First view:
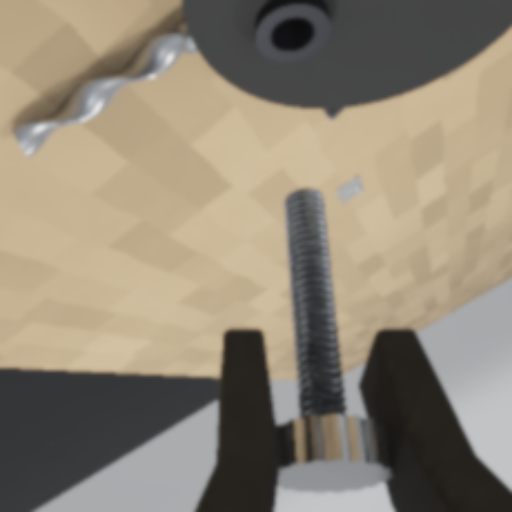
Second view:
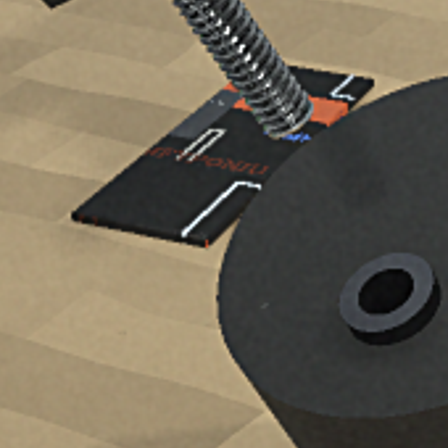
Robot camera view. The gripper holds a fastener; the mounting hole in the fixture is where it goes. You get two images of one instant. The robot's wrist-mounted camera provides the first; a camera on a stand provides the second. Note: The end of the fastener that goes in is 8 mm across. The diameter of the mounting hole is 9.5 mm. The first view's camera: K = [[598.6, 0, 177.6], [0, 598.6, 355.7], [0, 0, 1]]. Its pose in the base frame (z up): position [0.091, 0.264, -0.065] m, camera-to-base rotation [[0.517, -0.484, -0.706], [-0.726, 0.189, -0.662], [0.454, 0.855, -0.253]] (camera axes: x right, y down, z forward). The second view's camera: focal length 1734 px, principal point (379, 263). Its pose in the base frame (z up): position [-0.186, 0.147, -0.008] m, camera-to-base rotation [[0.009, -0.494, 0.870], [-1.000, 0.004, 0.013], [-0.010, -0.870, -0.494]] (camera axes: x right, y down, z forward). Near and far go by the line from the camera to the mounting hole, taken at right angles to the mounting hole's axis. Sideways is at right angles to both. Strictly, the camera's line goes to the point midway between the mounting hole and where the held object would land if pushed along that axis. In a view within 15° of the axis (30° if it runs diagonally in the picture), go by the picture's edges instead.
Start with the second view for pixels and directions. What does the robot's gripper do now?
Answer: Swing the fastener's tail end 5° right and 10° to the near side, pivoting on its tip. Shift the fastener 0.001 m left and 0.001 m to the far side. Then push it straight in.
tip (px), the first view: (303, 200)
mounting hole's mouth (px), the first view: (292, 35)
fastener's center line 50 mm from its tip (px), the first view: (325, 440)
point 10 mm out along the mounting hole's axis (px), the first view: (294, 74)
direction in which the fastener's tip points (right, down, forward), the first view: [0.02, -0.89, 0.45]
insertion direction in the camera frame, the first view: [0.00, -0.96, 0.27]
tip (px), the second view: (291, 120)
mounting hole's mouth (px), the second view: (385, 291)
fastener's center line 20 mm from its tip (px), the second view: (214, 11)
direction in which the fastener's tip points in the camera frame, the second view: [0.49, 0.69, 0.53]
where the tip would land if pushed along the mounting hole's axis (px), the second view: (392, 293)
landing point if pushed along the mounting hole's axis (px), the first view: (293, 39)

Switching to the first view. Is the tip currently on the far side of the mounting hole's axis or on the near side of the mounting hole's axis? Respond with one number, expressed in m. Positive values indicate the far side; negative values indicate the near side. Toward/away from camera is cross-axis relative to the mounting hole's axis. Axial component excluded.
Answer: +0.001

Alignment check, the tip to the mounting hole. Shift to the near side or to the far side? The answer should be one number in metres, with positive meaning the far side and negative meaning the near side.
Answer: -0.001
